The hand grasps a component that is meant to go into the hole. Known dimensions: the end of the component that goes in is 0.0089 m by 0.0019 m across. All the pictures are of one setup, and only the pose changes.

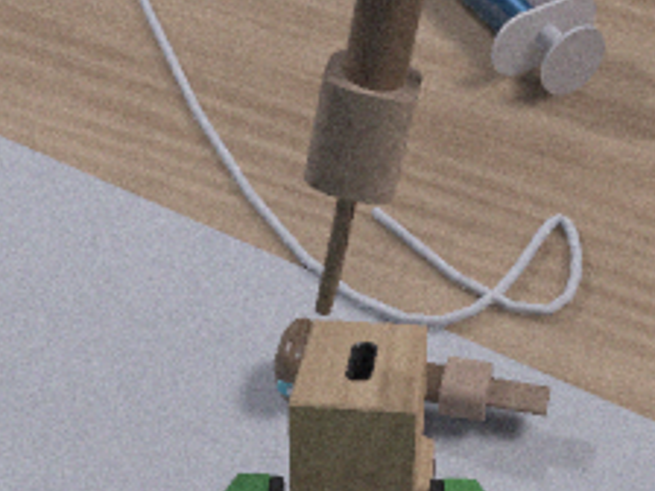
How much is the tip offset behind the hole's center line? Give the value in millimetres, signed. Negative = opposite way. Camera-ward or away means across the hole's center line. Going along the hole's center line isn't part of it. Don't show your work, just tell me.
0.4

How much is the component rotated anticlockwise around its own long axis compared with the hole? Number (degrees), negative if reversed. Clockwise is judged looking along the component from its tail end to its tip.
0.0
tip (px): (326, 299)
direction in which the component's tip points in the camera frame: [-0.21, 0.81, 0.55]

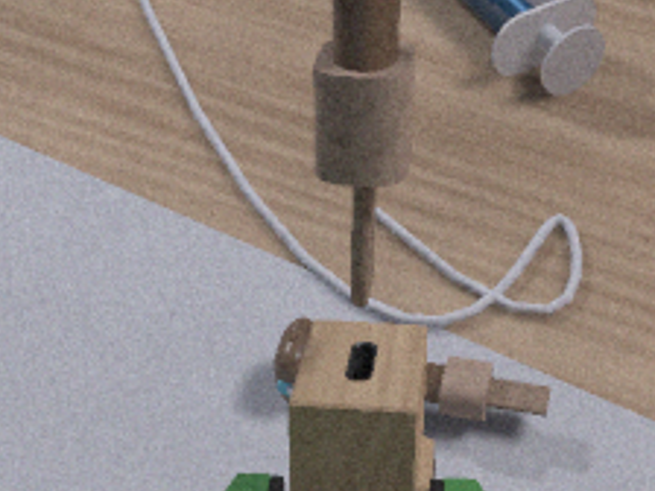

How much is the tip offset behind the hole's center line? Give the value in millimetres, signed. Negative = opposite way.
0.0

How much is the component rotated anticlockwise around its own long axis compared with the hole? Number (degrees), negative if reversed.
0.0
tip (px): (362, 290)
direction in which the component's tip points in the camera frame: [-0.02, 0.83, 0.56]

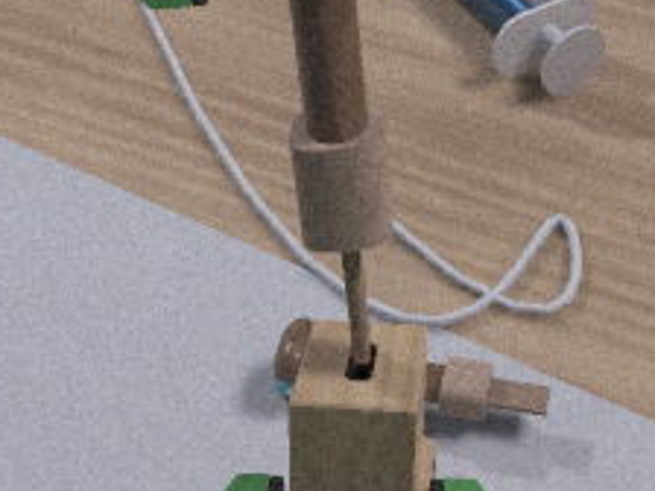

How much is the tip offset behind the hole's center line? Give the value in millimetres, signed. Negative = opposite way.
-0.2

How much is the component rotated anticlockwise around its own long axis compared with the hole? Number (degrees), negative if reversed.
5.5
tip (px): (362, 347)
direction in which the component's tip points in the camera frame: [0.09, 0.83, 0.55]

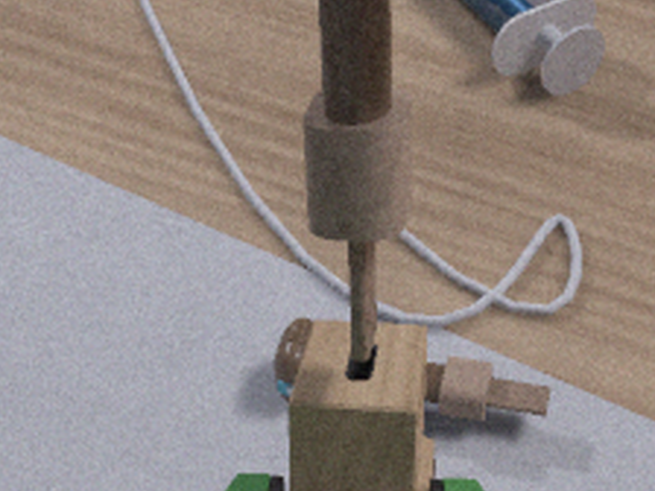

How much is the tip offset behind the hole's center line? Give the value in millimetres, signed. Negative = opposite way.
-7.6

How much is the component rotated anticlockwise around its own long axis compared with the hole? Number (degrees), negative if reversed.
-1.4
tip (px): (364, 343)
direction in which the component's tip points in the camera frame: [0.02, 0.83, 0.55]

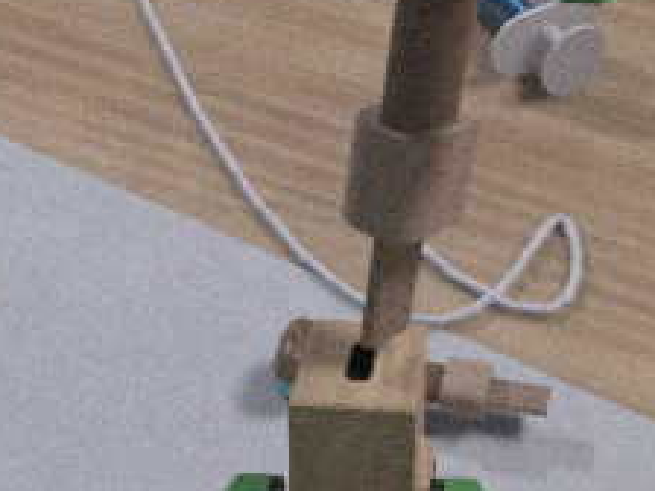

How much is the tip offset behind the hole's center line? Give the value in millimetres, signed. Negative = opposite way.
0.8

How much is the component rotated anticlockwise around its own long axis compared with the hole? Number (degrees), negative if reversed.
-30.2
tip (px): (384, 335)
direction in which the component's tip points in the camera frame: [-0.14, 0.81, 0.57]

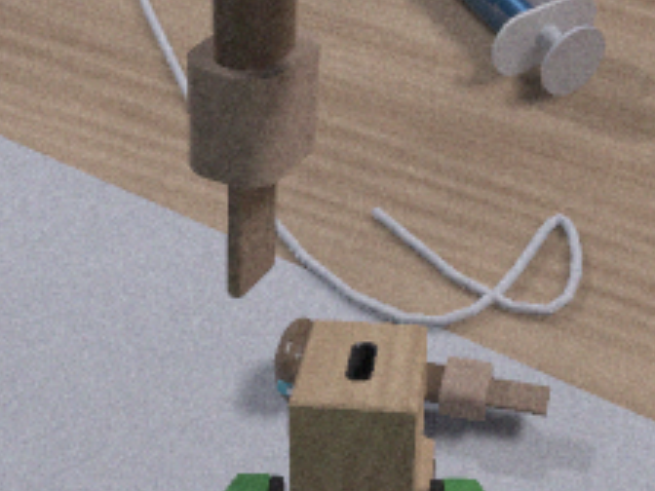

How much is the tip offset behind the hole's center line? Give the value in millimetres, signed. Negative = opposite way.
-2.6

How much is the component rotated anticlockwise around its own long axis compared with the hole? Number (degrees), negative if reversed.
-18.3
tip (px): (251, 279)
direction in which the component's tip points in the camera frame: [-0.08, 0.75, 0.66]

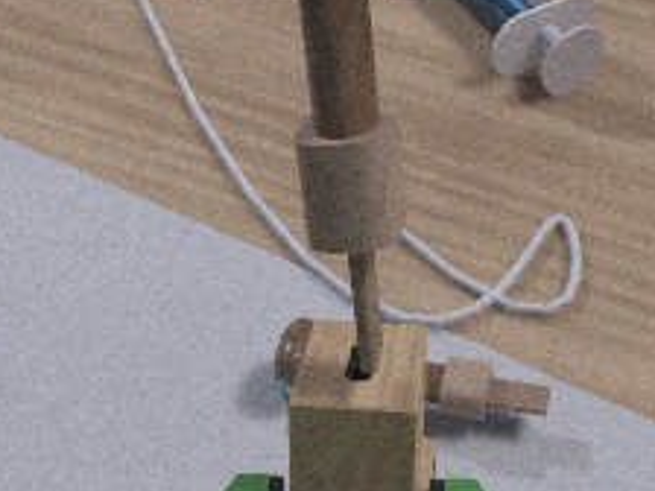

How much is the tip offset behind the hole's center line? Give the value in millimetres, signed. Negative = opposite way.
-5.9

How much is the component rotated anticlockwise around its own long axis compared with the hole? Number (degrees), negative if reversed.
0.0
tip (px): (372, 357)
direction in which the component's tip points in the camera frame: [0.09, 0.86, 0.51]
